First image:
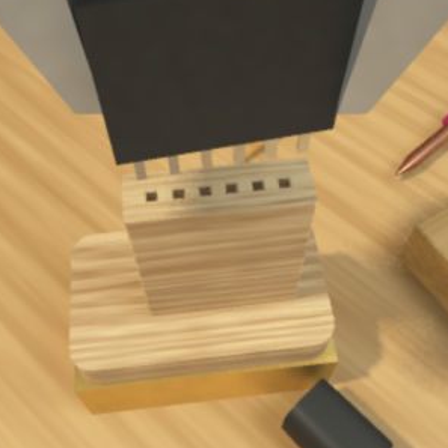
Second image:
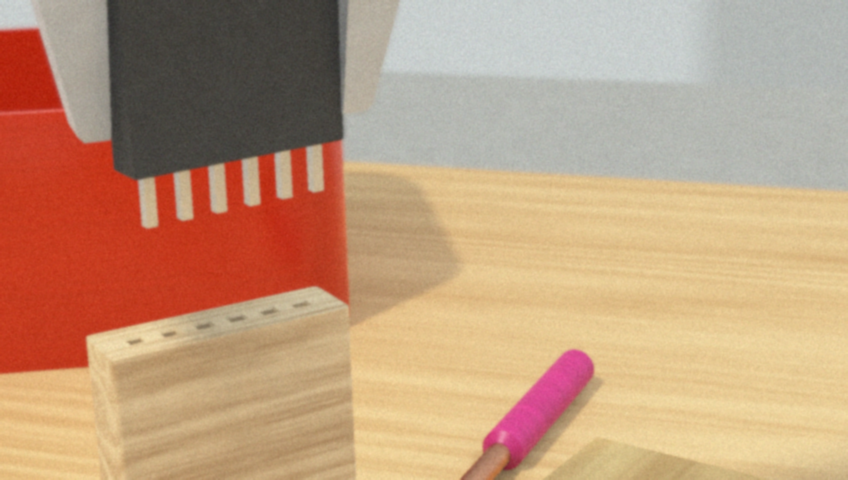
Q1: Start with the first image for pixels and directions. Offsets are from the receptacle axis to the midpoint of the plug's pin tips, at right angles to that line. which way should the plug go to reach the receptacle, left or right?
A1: left
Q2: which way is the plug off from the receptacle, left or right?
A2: right
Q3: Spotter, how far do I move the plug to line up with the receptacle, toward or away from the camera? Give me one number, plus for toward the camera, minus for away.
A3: -8.4 mm
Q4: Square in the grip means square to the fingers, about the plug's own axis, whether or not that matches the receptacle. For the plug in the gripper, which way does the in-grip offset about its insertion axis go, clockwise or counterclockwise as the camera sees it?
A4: counterclockwise
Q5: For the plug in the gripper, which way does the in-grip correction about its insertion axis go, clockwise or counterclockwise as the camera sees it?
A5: clockwise
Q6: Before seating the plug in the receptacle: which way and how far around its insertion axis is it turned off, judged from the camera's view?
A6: counterclockwise 5°
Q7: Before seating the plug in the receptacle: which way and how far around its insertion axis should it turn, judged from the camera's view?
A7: clockwise 5°
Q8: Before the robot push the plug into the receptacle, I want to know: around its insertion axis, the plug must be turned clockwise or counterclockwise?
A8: Clockwise
